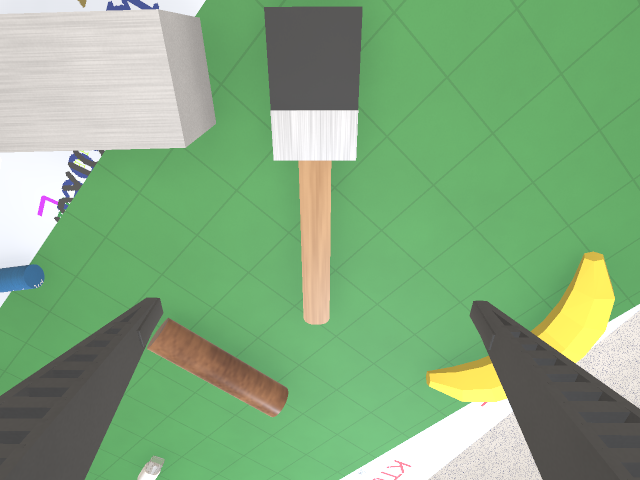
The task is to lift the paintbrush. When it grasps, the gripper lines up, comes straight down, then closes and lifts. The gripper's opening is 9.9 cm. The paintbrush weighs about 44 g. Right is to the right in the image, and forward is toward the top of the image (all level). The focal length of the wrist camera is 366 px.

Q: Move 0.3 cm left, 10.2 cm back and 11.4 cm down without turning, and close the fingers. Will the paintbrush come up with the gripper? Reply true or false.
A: false

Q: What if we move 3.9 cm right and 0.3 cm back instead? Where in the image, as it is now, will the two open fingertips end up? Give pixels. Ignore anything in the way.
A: (283, 312) and (587, 315)

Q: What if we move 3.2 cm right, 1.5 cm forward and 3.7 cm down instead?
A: (271, 213) and (524, 216)

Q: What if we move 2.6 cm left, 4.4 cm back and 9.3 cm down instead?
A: (192, 264) and (357, 266)

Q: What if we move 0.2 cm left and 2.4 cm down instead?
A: (180, 264) and (441, 267)
